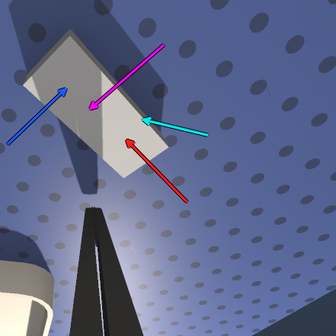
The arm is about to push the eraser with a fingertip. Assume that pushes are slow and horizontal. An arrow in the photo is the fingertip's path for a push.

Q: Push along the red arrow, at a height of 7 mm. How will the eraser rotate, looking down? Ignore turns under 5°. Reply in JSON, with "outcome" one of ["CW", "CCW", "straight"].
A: {"outcome": "straight"}
